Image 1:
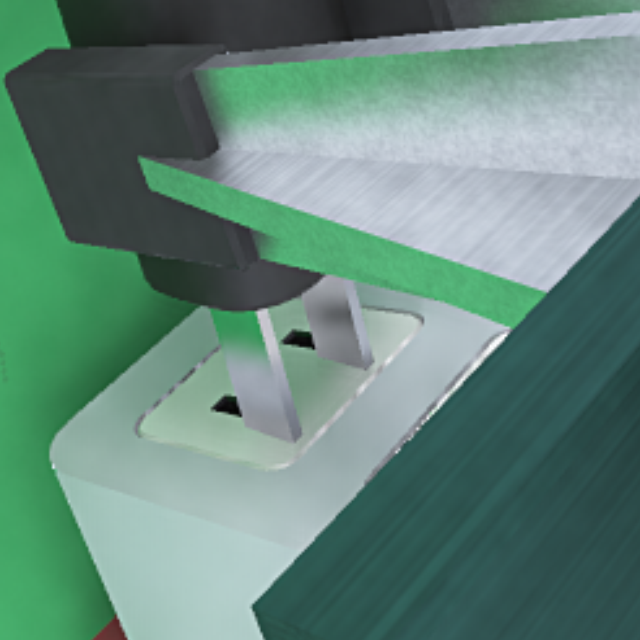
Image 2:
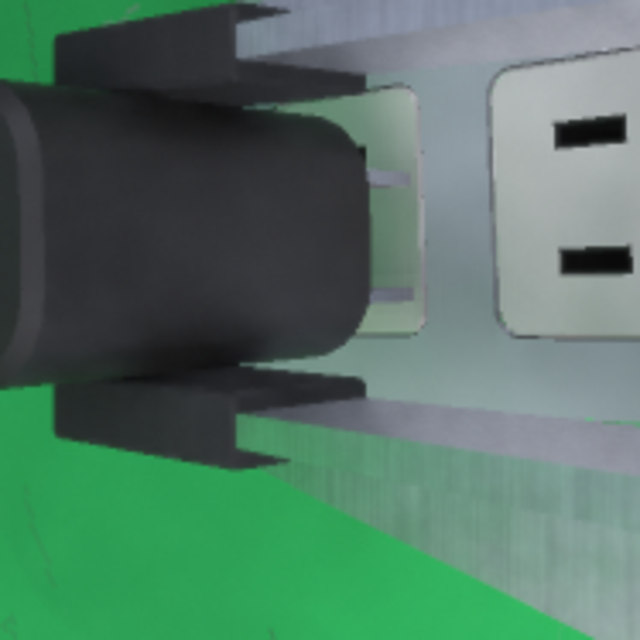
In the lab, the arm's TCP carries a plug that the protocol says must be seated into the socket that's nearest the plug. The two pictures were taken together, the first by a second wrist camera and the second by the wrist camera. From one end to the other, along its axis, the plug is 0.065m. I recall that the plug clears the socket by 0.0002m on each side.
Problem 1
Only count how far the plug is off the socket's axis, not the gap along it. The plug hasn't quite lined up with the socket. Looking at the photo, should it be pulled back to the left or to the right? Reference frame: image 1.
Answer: It should be pulled back to the left.
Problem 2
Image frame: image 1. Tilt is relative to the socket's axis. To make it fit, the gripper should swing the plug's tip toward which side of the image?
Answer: Right
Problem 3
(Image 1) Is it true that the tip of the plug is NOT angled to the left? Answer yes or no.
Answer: no
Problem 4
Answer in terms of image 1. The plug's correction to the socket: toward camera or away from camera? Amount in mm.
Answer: Away from camera, 7.1 mm.
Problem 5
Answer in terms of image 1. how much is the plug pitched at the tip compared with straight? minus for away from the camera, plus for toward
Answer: -4°
